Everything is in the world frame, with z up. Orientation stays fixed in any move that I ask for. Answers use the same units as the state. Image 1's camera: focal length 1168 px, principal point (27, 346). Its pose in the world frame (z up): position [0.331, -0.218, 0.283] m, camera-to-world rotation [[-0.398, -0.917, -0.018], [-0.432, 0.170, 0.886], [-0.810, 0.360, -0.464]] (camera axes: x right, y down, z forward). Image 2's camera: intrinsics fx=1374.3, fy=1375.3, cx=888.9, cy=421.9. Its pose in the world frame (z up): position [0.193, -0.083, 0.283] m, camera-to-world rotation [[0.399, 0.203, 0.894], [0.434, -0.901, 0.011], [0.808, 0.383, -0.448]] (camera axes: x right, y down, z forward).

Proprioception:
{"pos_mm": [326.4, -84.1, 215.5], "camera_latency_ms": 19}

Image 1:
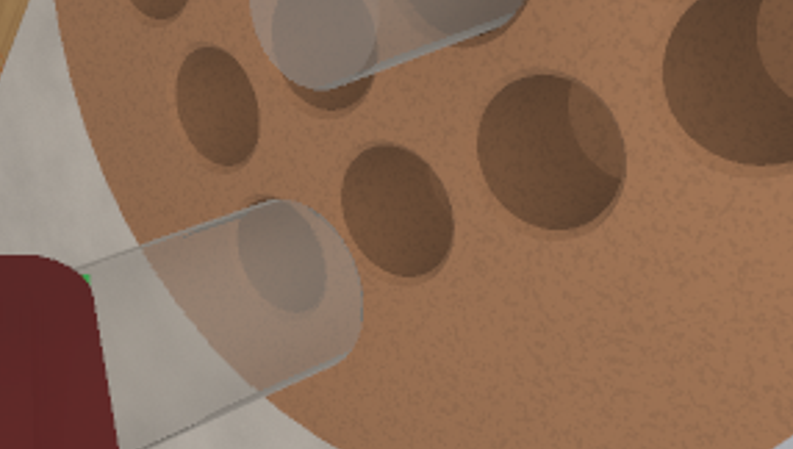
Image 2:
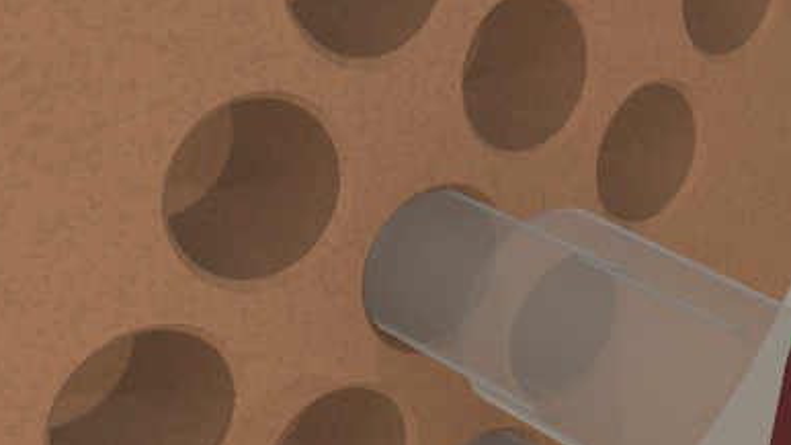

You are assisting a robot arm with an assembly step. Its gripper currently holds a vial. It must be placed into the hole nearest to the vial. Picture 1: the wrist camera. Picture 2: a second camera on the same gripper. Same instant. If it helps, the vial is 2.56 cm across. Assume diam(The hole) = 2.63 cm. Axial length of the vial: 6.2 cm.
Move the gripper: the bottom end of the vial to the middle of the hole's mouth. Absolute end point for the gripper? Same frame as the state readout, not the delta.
[328.4, -87.2, 160.8]
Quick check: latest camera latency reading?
19 ms
